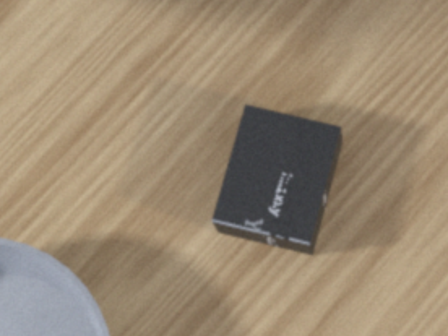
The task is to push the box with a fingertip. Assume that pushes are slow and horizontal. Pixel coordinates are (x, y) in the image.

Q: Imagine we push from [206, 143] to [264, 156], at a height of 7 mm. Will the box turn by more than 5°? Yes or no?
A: Yes
